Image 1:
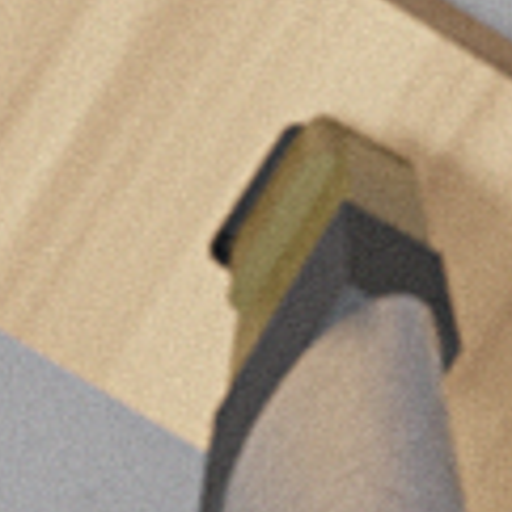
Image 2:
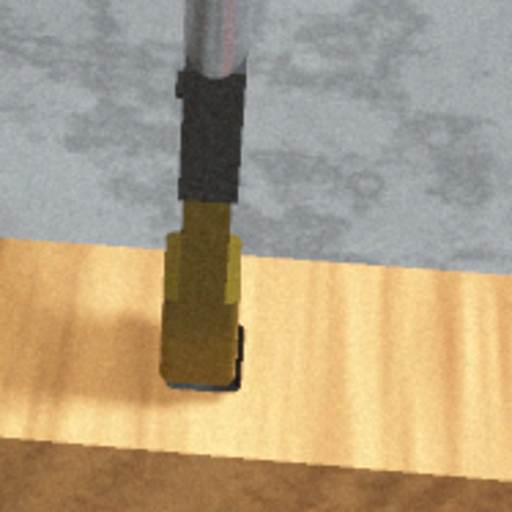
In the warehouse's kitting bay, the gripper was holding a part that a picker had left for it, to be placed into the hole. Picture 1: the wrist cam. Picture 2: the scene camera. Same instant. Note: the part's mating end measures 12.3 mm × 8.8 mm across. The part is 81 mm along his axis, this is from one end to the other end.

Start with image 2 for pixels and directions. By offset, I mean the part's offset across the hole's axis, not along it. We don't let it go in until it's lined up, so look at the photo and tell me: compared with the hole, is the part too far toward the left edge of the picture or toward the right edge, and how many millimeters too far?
Toward the left edge, 0.9 mm
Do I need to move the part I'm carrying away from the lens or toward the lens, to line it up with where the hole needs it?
I need to move it away from the lens.
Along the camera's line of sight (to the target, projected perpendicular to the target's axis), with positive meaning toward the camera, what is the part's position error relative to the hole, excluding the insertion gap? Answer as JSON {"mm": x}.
{"mm": 2.2}
